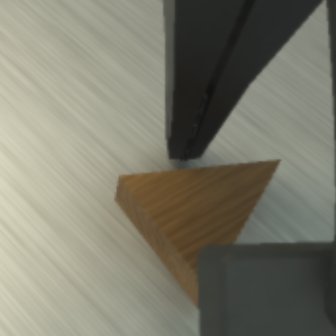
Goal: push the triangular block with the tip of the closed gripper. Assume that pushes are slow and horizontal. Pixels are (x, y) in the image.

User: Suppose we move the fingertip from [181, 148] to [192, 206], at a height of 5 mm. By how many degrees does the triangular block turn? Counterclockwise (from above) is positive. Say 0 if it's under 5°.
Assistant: 0
